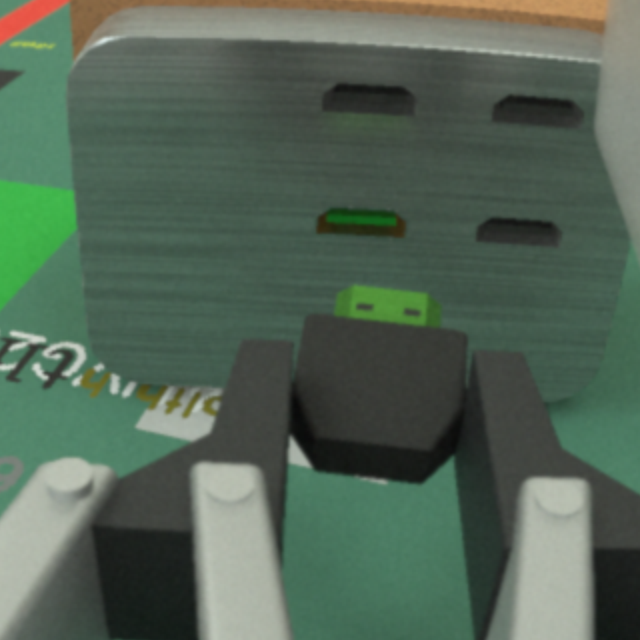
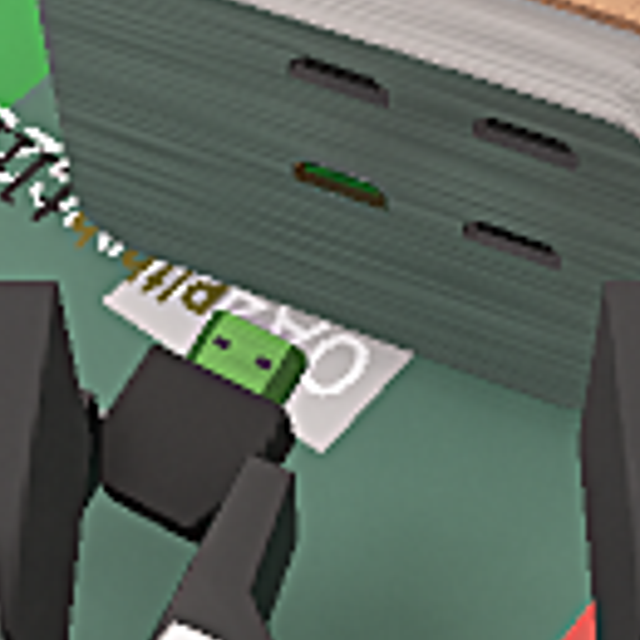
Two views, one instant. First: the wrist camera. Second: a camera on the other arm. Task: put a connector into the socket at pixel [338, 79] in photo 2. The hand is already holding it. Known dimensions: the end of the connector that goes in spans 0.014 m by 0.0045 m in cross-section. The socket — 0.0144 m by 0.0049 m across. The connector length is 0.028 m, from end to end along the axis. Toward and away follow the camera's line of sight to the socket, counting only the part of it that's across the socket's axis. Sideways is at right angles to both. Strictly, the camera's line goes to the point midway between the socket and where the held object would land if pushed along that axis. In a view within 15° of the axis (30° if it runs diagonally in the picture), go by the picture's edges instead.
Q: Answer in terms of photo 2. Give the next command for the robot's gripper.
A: Tilt the connector's tail end 2° right and 11° closer to the camera, pivoting on its tip. Shift the connector 8.1 mm left and 14.7 mm closer to the camera. Then slide it straight in.
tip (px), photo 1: (389, 300)
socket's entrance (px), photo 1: (370, 99)
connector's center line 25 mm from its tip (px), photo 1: (372, 443)
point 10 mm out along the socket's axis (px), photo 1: (372, 125)
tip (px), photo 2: (261, 333)
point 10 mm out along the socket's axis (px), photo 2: (306, 132)
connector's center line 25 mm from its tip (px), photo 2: (159, 495)
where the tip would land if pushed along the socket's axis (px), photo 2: (356, 167)
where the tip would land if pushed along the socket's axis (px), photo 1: (380, 196)
